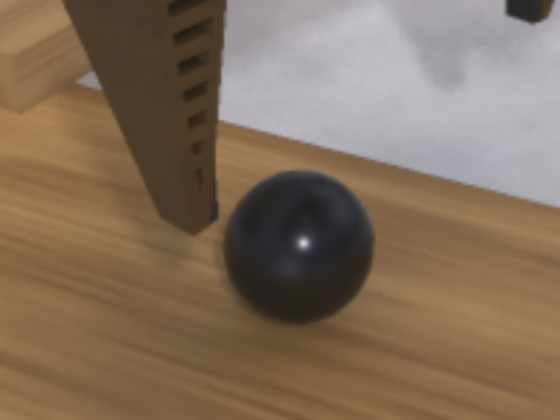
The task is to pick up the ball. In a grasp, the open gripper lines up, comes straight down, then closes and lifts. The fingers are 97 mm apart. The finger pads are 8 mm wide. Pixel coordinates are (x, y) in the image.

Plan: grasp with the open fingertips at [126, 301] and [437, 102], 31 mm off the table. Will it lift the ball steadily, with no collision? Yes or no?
No
